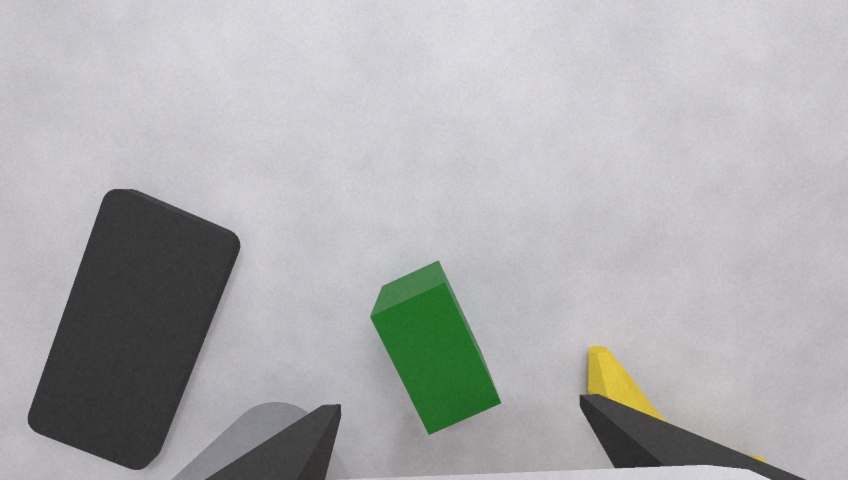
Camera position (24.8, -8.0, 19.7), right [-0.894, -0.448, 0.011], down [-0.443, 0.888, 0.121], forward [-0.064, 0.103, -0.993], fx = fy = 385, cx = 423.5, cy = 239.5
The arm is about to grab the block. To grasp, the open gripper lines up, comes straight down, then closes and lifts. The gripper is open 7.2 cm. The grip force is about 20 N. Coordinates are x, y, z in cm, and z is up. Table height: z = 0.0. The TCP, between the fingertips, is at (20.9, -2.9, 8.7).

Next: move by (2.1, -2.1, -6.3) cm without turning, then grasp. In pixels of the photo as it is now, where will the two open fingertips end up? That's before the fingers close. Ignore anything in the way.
(346, 274) and (504, 269)

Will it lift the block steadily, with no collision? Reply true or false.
false

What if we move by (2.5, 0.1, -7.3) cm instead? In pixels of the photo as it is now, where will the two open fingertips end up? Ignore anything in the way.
(323, 306) and (472, 300)

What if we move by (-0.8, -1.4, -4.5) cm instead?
(395, 329) and (569, 323)

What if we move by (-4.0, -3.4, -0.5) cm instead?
(509, 360) and (738, 351)

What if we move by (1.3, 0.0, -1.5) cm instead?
(314, 368) and (527, 360)

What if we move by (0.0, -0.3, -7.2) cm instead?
(373, 321) and (522, 315)
